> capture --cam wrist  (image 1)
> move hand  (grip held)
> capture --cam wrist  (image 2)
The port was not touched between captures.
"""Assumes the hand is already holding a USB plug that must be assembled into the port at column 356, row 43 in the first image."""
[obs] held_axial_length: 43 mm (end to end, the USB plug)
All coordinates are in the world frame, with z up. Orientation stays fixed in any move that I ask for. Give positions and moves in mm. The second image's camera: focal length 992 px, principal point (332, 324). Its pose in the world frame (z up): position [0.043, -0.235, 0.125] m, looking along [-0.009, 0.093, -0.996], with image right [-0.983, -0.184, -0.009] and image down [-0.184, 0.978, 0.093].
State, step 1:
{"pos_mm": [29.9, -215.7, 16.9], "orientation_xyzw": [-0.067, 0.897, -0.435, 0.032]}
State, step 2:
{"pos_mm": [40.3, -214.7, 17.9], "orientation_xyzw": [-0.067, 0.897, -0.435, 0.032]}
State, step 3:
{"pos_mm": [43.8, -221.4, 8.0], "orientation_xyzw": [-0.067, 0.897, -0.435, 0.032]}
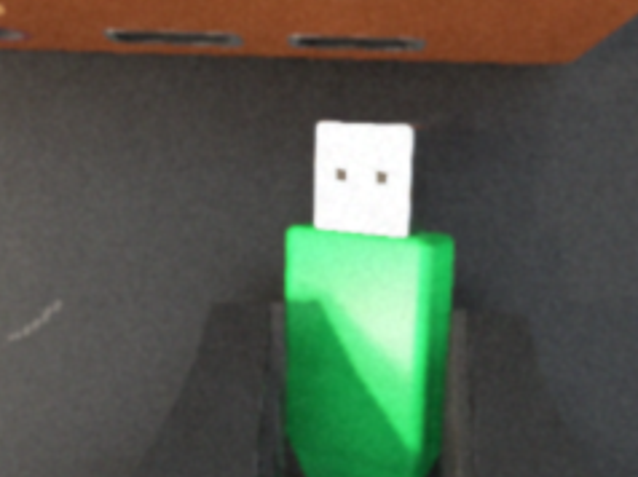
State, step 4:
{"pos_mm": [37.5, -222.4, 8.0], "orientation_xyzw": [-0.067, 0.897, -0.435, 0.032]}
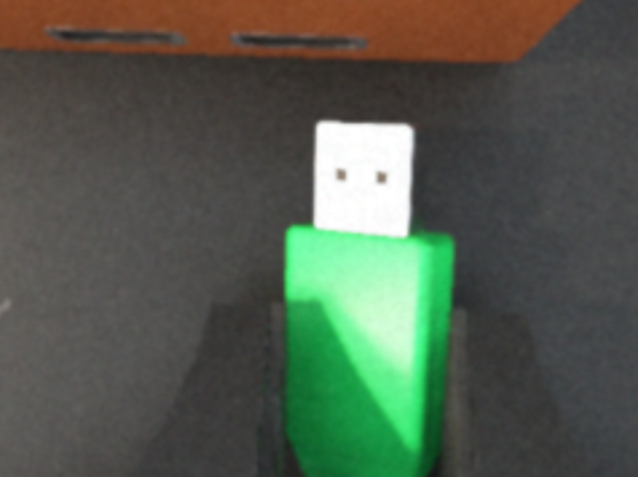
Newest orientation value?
[-0.067, 0.897, -0.435, 0.032]
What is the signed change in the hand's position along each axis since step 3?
[-6.3, -1.0, 0.0]
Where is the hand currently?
[37.5, -222.4, 8.0]
